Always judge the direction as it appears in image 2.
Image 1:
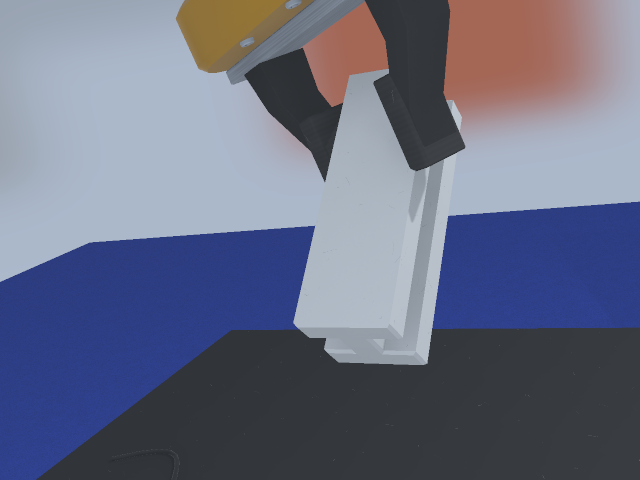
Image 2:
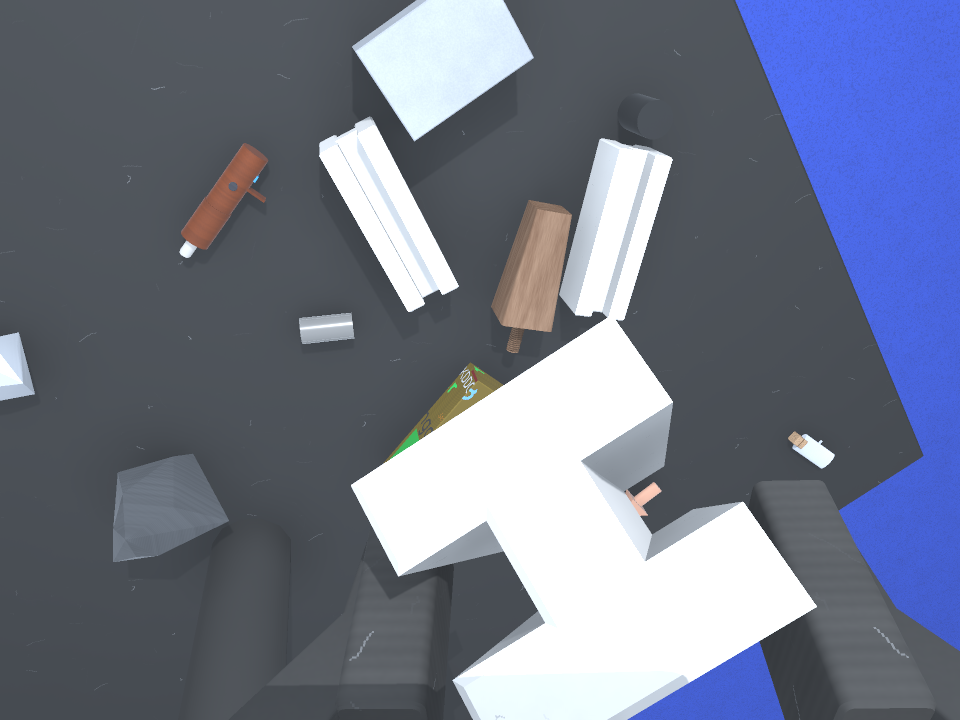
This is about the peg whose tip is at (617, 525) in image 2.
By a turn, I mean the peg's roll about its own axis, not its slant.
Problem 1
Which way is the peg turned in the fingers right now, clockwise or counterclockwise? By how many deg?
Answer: 30° counterclockwise
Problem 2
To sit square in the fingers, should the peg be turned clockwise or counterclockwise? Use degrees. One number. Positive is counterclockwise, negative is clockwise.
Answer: -30
